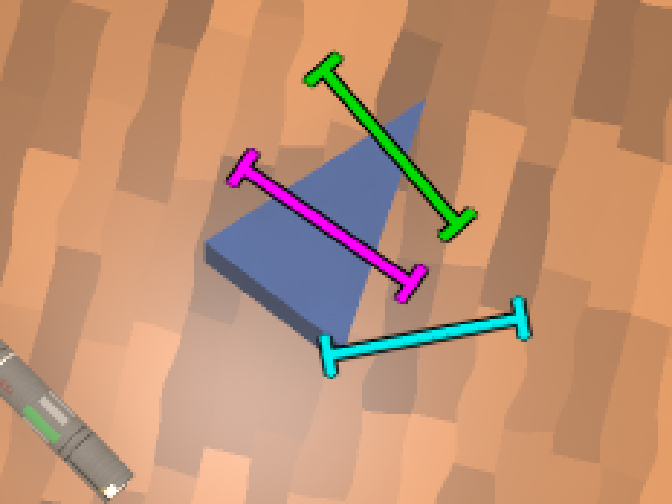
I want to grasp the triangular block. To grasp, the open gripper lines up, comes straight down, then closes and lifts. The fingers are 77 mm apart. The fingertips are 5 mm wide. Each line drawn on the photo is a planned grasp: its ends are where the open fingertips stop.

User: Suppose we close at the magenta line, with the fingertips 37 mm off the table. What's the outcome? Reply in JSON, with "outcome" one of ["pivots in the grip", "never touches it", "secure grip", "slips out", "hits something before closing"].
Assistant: {"outcome": "secure grip"}
